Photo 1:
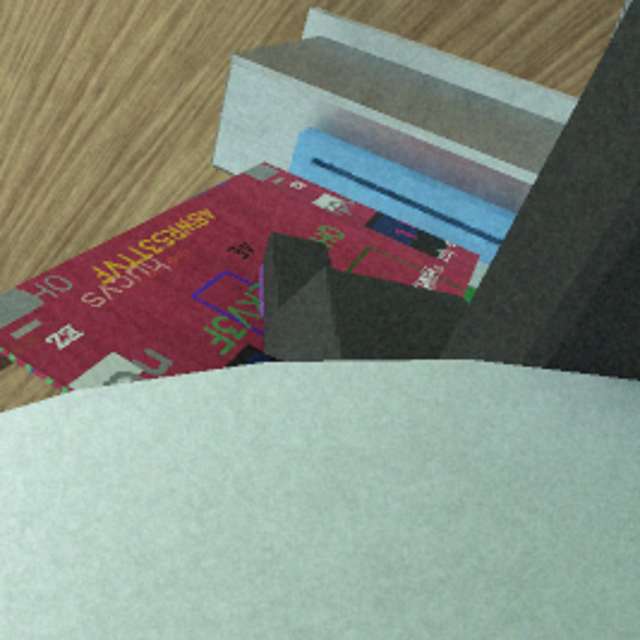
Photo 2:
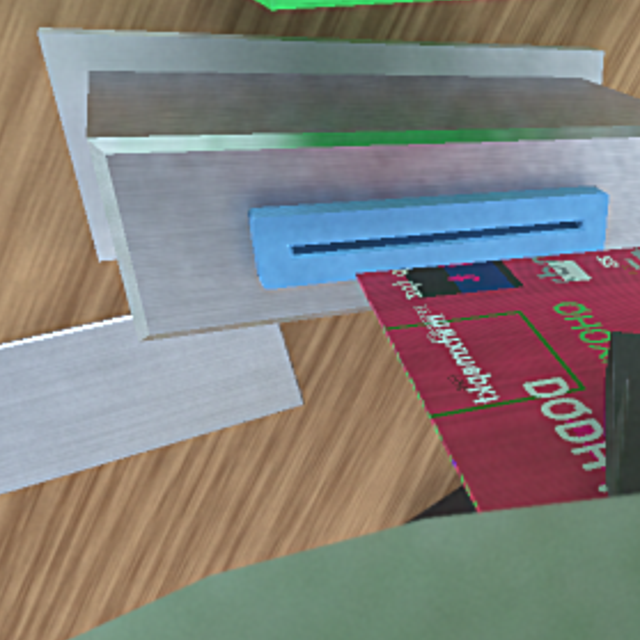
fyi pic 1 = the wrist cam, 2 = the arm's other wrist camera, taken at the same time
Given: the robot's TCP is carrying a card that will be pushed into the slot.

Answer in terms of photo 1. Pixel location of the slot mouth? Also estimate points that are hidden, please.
(409, 203)
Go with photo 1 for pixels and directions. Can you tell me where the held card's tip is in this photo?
(365, 207)
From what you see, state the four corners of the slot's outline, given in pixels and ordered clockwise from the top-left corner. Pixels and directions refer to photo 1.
(315, 159), (517, 248), (514, 253), (313, 164)
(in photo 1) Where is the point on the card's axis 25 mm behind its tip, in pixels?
(327, 244)
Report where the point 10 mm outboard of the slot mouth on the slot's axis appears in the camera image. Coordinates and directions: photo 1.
(396, 217)
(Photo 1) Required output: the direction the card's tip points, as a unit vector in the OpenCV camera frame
[0.45, -0.39, 0.81]
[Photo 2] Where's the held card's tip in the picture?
(515, 260)
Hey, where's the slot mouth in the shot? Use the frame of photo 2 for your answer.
(452, 237)
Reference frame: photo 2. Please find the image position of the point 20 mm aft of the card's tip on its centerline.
(563, 311)
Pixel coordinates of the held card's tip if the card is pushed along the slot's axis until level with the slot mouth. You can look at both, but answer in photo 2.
(487, 235)
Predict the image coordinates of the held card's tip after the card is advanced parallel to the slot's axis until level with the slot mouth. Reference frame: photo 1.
(384, 190)
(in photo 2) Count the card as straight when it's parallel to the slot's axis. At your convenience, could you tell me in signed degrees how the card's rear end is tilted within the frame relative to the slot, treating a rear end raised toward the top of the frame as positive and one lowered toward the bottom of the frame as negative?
-2°
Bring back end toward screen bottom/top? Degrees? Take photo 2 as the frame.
Toward screen top, 2°
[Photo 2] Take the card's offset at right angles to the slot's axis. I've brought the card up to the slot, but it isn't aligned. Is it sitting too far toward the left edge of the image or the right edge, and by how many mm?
The right edge, 6.7 mm
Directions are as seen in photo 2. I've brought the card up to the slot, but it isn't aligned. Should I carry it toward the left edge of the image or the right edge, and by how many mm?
The left edge, 6.7 mm
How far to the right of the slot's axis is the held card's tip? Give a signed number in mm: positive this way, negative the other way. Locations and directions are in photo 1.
-6.5
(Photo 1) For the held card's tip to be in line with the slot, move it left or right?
right
